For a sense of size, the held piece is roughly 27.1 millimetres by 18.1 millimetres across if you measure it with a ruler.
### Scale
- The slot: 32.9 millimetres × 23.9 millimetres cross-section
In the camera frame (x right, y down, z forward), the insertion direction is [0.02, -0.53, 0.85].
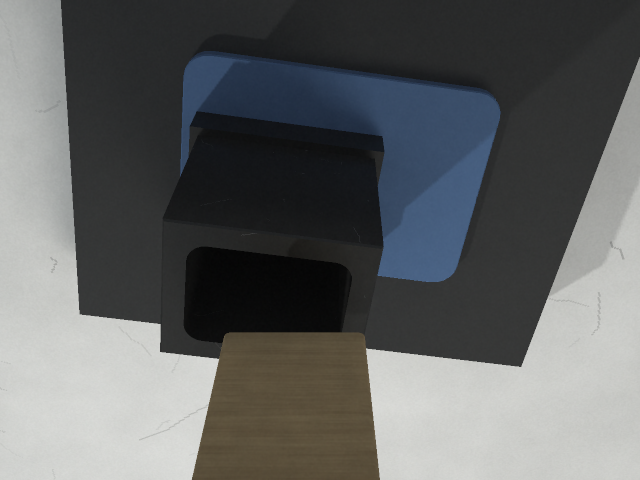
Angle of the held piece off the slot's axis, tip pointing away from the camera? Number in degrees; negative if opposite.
7
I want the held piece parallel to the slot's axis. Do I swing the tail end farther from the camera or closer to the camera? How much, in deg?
Farther, 7°
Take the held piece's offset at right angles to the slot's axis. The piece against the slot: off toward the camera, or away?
away
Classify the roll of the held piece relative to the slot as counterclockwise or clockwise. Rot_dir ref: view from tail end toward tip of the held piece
Counterclockwise
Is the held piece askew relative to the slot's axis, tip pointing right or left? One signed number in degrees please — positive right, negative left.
0
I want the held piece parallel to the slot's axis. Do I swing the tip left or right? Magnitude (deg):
0°
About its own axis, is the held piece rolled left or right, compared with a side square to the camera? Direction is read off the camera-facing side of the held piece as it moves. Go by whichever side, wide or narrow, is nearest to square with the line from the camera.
Left
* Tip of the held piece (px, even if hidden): [295, 369]
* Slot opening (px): [265, 303]
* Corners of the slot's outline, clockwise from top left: [186, 244], [354, 265], [337, 356], [182, 338]
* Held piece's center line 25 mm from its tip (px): [290, 458]
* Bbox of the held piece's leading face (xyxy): [228, 333, 360, 403]
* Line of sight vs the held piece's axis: 35°
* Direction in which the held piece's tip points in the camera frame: [0.00, -0.42, 0.91]
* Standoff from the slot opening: 9.7 mm
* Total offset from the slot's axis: 11.0 mm
